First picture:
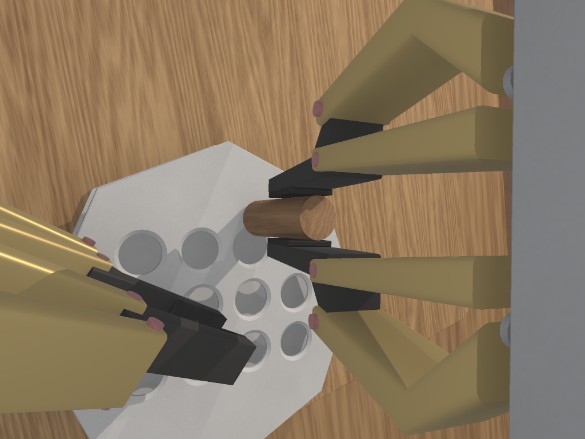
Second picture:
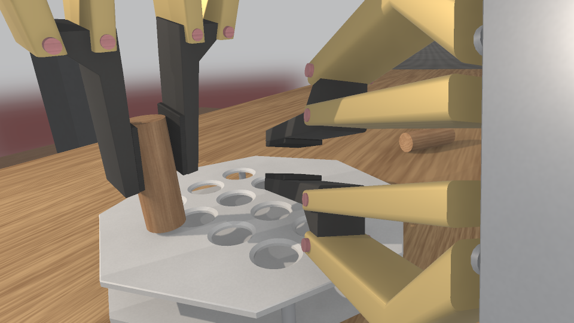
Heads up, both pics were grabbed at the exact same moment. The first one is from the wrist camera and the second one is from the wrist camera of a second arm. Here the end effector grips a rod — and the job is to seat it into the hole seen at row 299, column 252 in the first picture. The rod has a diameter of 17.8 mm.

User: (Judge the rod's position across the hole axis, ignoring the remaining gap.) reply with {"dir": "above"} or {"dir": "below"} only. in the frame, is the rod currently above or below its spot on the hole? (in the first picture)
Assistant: {"dir": "above"}

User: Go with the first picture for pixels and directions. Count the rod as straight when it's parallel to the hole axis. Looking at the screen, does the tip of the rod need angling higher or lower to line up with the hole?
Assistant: Higher

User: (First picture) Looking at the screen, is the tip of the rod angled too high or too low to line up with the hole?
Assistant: Too low
